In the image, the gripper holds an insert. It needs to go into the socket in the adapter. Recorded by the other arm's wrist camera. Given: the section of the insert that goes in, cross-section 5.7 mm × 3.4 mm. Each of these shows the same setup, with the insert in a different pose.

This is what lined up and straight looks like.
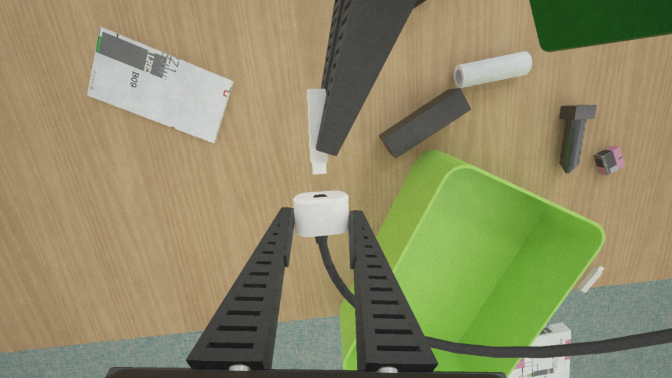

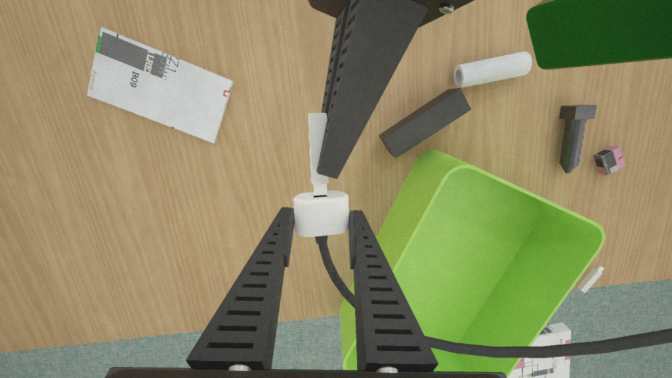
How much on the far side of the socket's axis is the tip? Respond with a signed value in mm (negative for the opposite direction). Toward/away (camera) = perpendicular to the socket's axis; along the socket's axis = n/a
0

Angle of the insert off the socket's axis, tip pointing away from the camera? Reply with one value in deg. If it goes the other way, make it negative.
0

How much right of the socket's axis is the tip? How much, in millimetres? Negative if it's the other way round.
0

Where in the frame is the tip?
(320,193)

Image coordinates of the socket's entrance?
(319,195)

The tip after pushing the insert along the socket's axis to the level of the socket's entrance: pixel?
(320,195)

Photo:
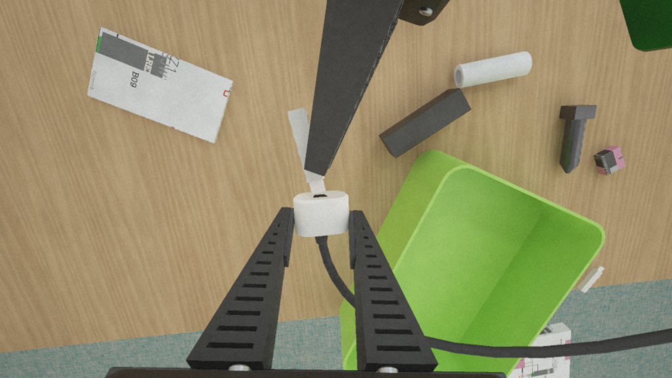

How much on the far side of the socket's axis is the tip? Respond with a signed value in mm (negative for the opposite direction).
-5

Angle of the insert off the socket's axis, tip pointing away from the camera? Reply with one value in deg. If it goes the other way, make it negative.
-3

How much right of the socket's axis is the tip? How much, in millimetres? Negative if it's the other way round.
0

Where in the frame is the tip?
(319,191)

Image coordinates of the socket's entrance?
(319,195)

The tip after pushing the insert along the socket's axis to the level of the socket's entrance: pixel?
(319,199)

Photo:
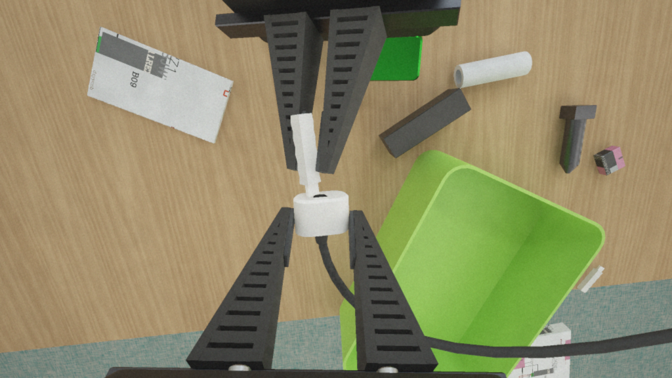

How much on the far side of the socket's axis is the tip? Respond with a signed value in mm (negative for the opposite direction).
0

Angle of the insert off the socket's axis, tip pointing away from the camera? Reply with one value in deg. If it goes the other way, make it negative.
-1

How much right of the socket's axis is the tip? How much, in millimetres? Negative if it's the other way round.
-3

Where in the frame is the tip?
(312,194)

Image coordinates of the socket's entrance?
(319,195)

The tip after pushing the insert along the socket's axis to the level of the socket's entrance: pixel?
(312,196)

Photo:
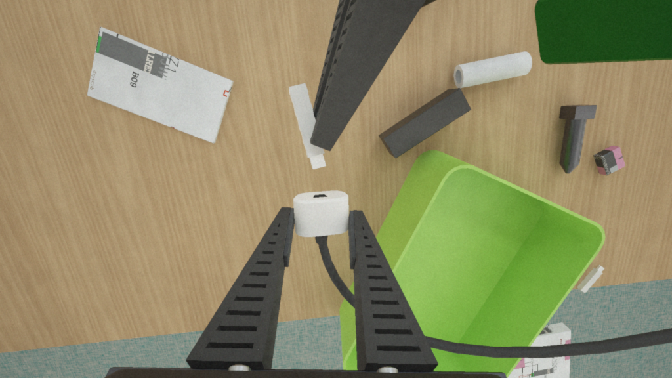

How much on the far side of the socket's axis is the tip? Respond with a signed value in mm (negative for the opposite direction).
0

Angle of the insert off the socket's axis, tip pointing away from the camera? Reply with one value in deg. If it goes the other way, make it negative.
-7

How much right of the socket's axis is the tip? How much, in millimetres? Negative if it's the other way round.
0

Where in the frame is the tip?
(319,167)

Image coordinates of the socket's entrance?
(319,195)

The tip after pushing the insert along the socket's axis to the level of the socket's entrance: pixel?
(320,195)

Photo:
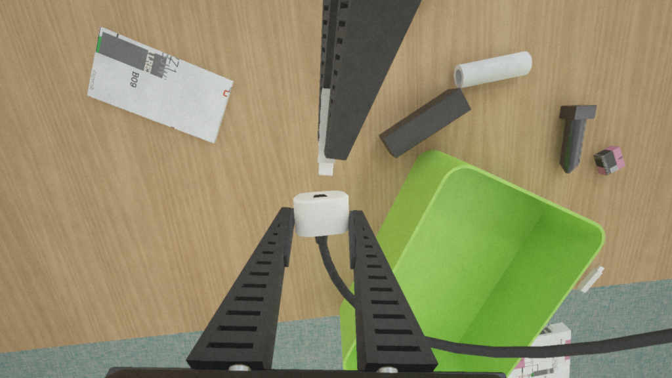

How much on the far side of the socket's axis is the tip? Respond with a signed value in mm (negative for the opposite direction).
-2

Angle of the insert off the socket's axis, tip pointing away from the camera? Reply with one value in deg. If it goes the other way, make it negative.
-1

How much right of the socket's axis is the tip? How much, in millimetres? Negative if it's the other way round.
3

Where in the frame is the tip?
(325,174)

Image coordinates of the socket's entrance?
(319,195)

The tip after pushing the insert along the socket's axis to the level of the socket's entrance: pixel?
(326,197)

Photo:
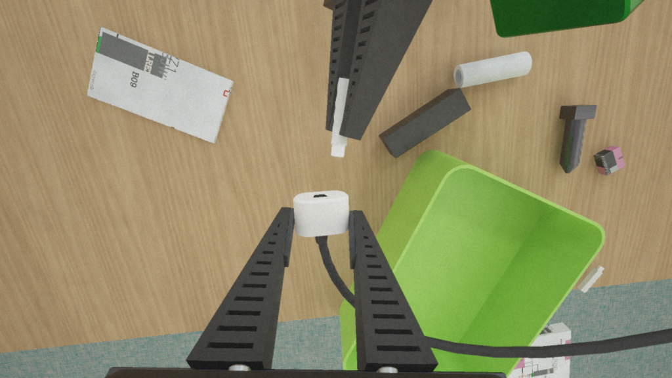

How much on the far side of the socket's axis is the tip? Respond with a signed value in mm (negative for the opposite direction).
9

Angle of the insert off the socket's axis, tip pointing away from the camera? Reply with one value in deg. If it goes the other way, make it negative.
-15

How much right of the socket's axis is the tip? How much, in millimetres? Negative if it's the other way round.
8

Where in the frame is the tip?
(337,156)

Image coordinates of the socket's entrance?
(319,195)

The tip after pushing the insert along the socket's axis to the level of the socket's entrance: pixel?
(337,189)

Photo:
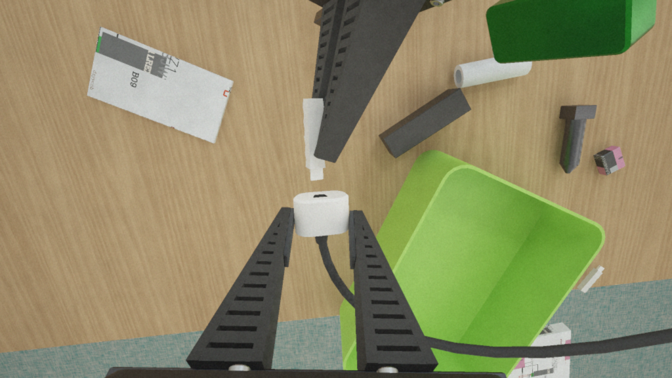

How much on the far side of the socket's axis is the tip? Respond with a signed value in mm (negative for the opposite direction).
3

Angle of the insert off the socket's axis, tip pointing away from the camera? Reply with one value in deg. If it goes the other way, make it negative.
0

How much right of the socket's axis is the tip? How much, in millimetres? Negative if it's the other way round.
-1

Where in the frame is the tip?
(315,179)

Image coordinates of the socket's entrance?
(319,195)

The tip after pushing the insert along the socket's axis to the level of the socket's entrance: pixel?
(316,193)
